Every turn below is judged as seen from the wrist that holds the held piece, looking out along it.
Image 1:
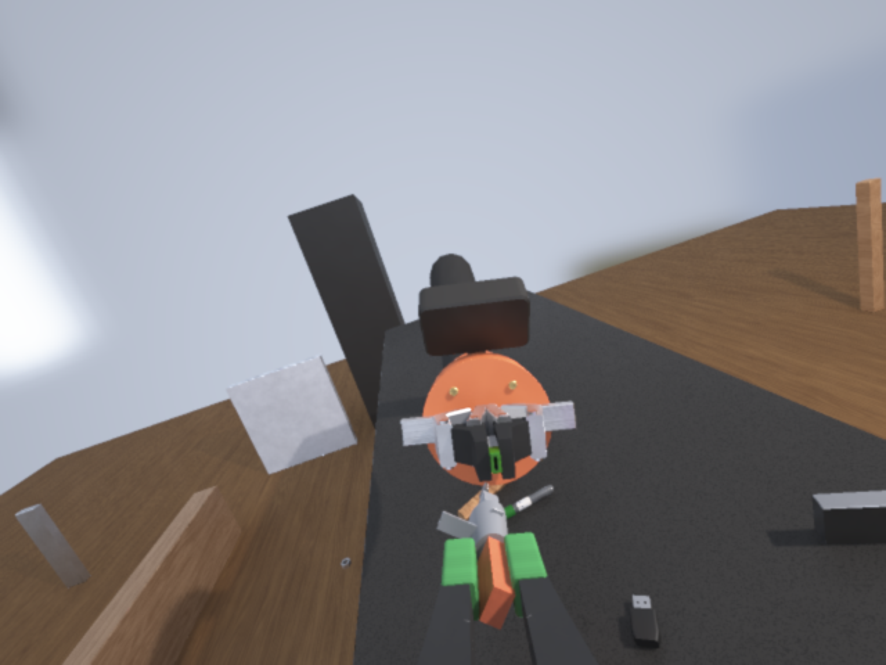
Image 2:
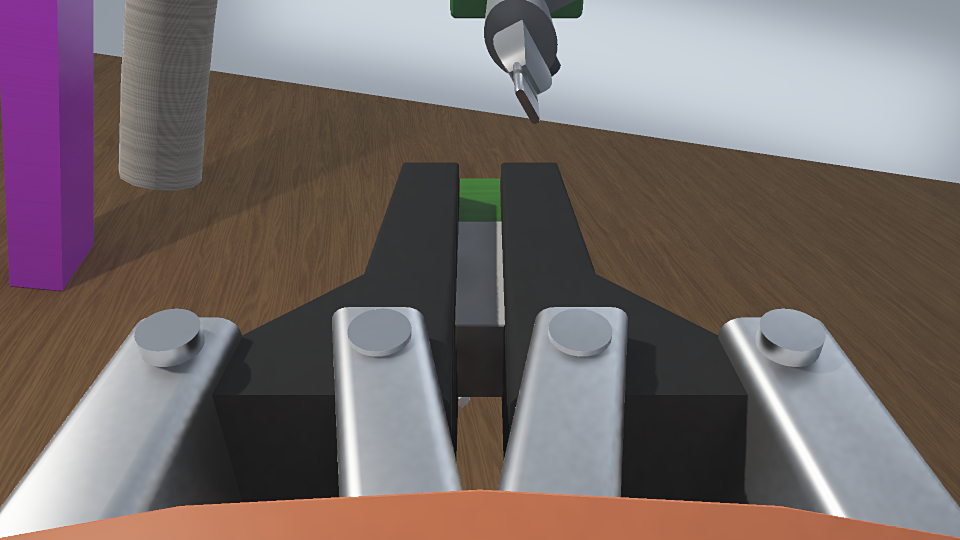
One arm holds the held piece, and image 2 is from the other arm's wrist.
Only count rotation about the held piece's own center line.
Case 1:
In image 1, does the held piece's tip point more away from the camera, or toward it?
Away

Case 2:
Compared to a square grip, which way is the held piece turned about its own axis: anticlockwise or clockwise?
Clockwise
